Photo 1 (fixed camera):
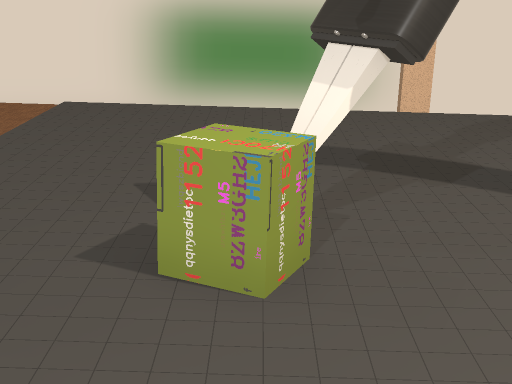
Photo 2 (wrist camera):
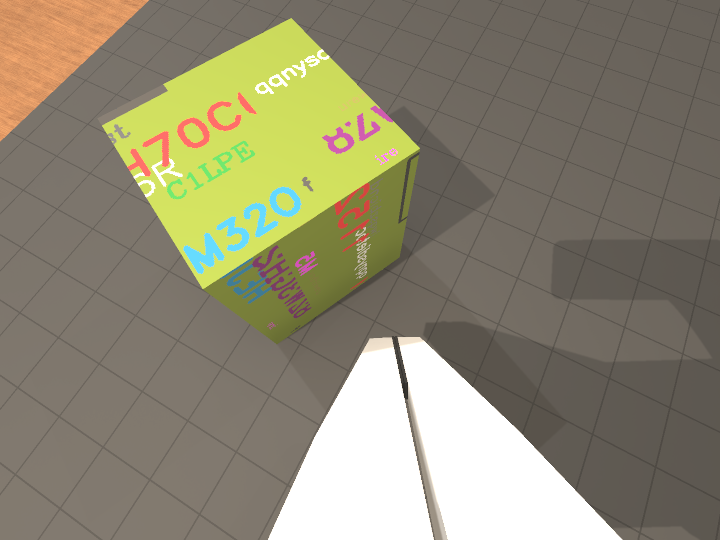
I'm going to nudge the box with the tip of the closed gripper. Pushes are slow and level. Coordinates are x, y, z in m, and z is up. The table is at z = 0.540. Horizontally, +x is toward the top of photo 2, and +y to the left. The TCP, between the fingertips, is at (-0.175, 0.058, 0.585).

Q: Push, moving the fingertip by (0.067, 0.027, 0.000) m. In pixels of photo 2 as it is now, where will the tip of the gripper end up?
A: (326, 187)

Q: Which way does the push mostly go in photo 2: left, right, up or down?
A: up

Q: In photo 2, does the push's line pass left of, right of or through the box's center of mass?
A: Right of it

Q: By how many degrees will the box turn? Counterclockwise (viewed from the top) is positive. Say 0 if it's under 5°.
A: 21
